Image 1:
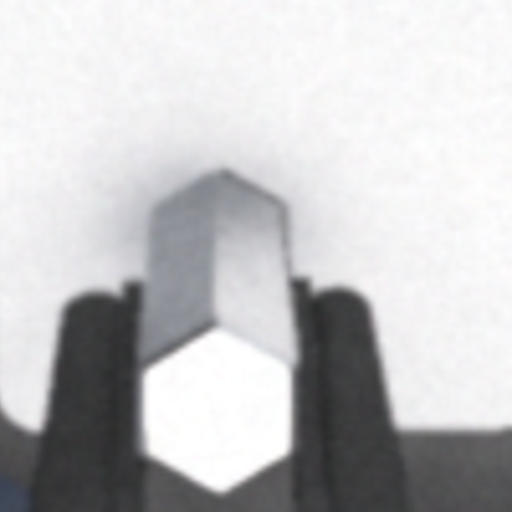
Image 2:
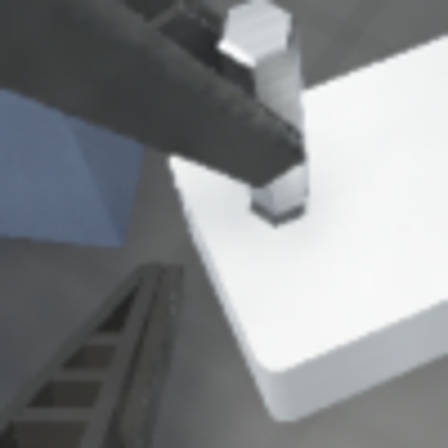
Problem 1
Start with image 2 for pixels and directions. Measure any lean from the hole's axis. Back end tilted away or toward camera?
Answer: toward
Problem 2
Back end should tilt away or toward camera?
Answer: away
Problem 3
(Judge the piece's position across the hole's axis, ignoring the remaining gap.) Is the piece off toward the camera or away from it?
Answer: away
